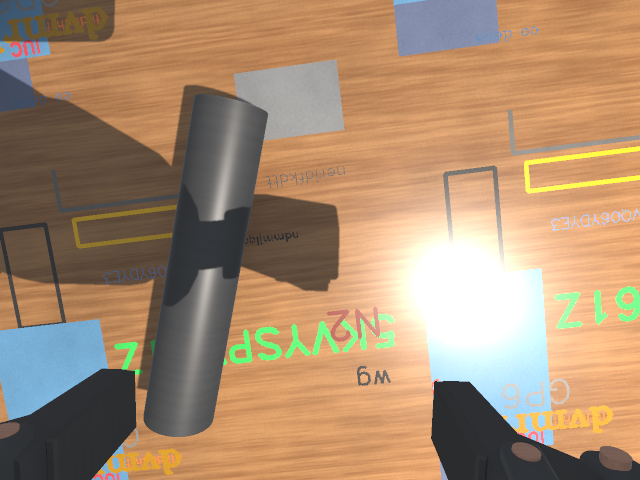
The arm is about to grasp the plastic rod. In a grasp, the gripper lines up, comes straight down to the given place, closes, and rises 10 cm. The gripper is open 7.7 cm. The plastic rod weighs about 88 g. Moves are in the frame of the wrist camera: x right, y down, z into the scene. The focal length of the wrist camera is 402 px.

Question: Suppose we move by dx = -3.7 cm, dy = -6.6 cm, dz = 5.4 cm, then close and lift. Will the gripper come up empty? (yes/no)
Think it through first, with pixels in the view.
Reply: Open fingertips: (105, 177) and (299, 181)
Their height above the table: 2.6 cm
Way in: clear.
The fingers overlap it by 0.4 cm from their tips.
They meet a corner or a slope.
That's too steep for friction to hold.
Answer: yes

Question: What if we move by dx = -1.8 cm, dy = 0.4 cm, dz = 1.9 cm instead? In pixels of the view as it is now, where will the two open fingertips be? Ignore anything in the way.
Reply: (107, 385) and (356, 395)

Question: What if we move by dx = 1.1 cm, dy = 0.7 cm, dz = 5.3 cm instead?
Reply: (226, 362) and (423, 369)

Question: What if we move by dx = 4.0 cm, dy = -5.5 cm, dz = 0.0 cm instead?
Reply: (288, 189) and (587, 196)

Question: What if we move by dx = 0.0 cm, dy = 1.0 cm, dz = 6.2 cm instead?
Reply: (204, 362) and (390, 369)
